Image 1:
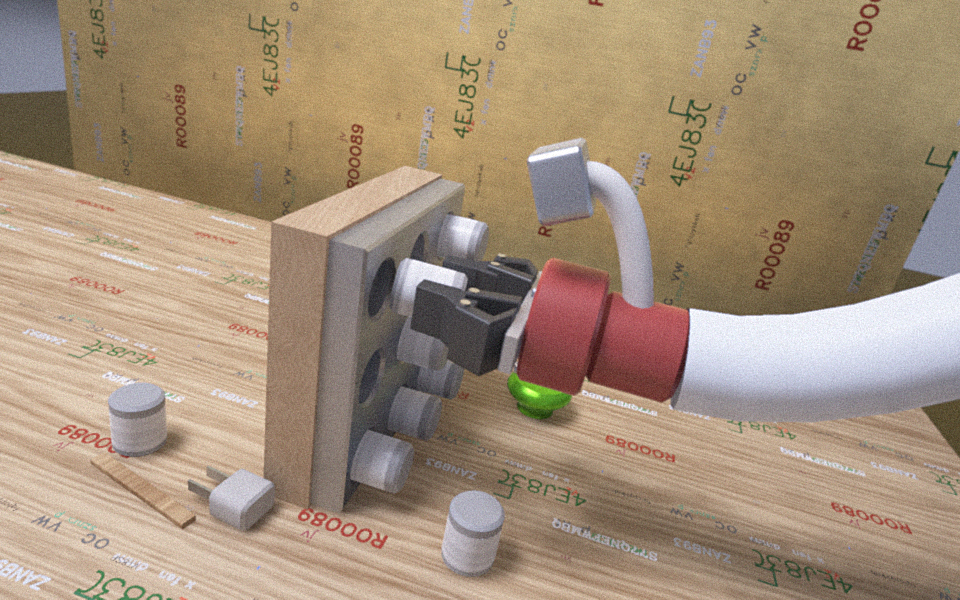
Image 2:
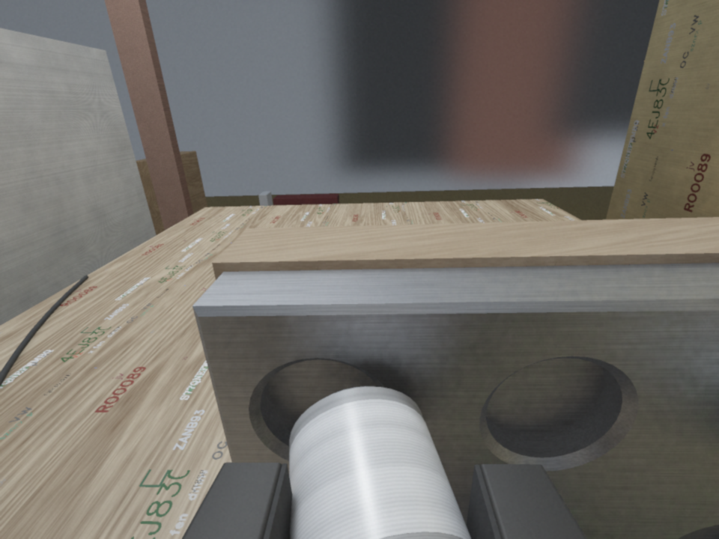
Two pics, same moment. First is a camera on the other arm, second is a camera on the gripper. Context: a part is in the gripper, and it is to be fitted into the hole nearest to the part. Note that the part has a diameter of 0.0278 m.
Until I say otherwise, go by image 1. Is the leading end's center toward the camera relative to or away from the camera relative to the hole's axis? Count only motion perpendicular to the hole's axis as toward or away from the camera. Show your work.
Image 1: leading end at [395, 284], hole at [382, 289]
Image 2: leading end at [356, 427], hole at [322, 418]
Let g be the gap along the axis, d the offset away from image 1's camera, and s the offset downward in image 1
s ≈ -4.4 mm
In image 1 it looks 5.6 mm out along the axis: 0.95 g + 0.32 d = 5.6
In image 2 it looks 7.3 mm across the axis (right is positive): 0.97 d - 0.24 s = 7.3
Solving: g = 3.7 mm, d = 6.4 mm
Answer: away

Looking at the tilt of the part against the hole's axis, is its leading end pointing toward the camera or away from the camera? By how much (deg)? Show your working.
If it were straight, the part would be seen about 72° from end-on
It's seen about 85° from end-on
Its back end leans 85 - 72 = 13° away from the camera, so its leading end points toward the camera
Answer: toward, 13°

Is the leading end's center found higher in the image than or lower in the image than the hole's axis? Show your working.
Leading end at [395, 284], hole at [382, 289]
Gap along the axis ≈ 3.7 mm
Pushed straight in, it lands at [388, 282]
Its miss has a component of 8.8 px up in the image
Scale that way ≈ 2.02 px/mm
Offset = 8.8 / 2.02 = 4.4 mm
Answer: higher
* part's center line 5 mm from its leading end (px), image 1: [405, 286]
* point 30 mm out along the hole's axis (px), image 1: [440, 305]
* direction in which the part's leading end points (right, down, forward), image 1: [-0.96, -0.26, -0.06]
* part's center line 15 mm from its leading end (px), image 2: [370, 500]
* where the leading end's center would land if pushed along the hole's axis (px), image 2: [357, 414]
